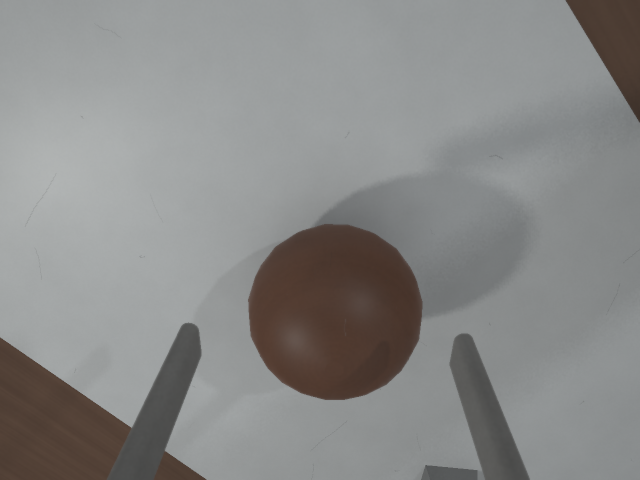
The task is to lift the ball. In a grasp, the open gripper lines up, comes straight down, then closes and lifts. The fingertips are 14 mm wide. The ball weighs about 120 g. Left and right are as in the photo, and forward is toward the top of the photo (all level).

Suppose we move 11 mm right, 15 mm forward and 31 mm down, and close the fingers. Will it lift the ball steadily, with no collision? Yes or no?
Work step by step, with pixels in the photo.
Open fingertips: [252, 247] and [469, 254]
Their height above the table: 58 mm
Way in: clear.
Between the pads: nothing. They close 5 mm to the side of it.
Answer: No
